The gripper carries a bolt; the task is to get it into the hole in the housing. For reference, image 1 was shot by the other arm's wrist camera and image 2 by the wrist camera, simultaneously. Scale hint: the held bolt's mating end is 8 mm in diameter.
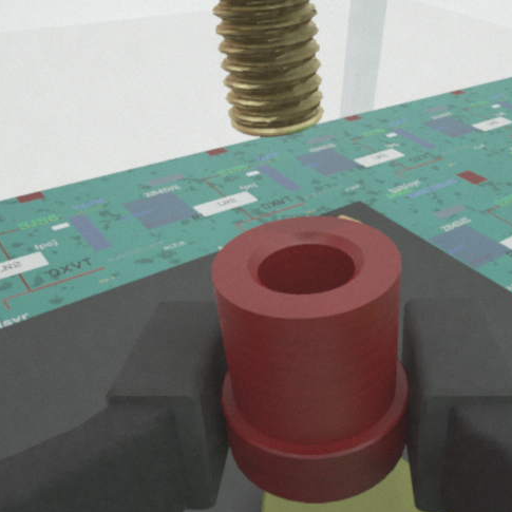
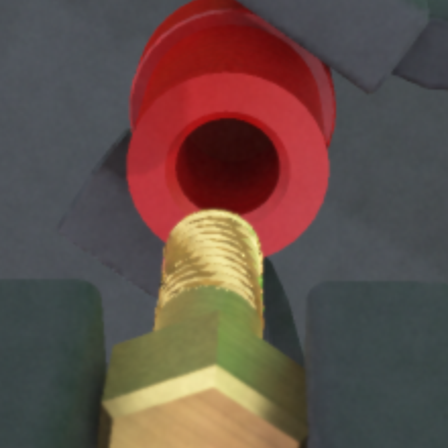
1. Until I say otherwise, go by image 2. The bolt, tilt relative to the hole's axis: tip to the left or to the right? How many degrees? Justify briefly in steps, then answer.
Tip at [213, 251]
20 mm back along its center line: [204, 389]
If it were straight, that would be at [201, 382]
The difference has a component of 3.8 px to the right
At about 15.17 px/mm, that's 3.8 / 15.17 = 0.3 mm
Its tail end leans asin(0.3 / 20) = 1° that way, so its tip points to the left
So: 1 deg left
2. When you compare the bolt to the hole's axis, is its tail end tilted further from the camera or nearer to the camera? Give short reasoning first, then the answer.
If it were straight, the bolt would be seen about 25° from end-on
It's seen about 27° from end-on
Its tail end leans 27 - 25 = 2° further from the camera, so its tip points nearer to the camera
So: Further
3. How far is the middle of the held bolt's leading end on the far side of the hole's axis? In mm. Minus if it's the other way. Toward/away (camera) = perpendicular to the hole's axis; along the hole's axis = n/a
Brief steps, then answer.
Image 2: tip at [213, 251], hole at [227, 172]
Image 1: tip at [277, 119], hole at [305, 260]
Let g be the gap along the axis, d the offset away from image 2's camera, and s the offset to the right in image 2
s ≈ -0.6 mm
In image 2 it looks 6.4 mm out along the axis: 0.37 g + 0.93 d + 0.01 s = 6.4
In image 1 it looks 11.8 mm out along the axis: 0.85 g - 0.22 d - 0.48 s = 11.8
Solving: g = 13.9 mm, d = 1.4 mm
So: 1.4
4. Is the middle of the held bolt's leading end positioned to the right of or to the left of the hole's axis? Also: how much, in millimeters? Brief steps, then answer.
Tip at [213, 251], hole at [227, 172]
Gap along the axis ≈ 14.0 mm
Pushed straight in, it lands at [219, 186]
Its miss has a component of 6.5 px to the left
Scale that way ≈ 10.98 px/mm
Offset = 6.5 / 10.98 = 0.6 mm
So: 0.6 mm left
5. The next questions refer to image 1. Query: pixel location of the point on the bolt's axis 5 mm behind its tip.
[270, 57]
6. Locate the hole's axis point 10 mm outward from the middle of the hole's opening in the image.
[298, 163]
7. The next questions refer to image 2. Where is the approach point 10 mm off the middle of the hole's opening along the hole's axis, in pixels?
[223, 216]
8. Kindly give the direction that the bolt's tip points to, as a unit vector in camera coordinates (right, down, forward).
[0.04, -0.53, 0.85]
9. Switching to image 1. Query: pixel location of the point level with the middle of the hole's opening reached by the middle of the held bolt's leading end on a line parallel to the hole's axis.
[289, 262]
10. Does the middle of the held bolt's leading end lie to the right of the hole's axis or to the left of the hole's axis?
Left
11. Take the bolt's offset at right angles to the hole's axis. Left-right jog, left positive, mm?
-1.6 mm
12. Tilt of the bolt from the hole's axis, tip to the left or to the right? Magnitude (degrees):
1 deg right
